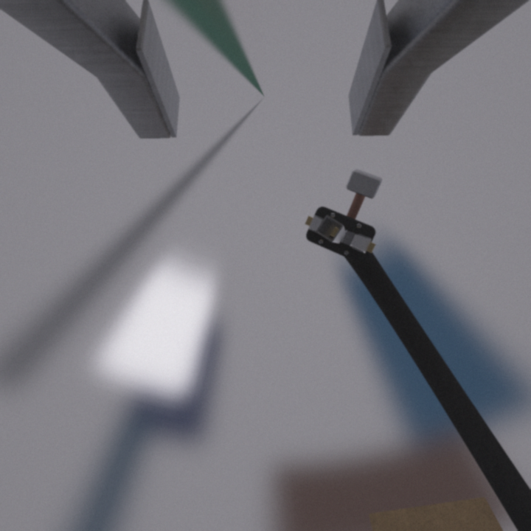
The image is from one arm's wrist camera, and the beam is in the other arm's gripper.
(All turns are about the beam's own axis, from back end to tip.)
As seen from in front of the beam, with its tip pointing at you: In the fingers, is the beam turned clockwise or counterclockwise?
Clockwise

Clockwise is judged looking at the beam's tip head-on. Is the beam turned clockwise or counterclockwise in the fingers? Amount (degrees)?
Clockwise, 9 deg
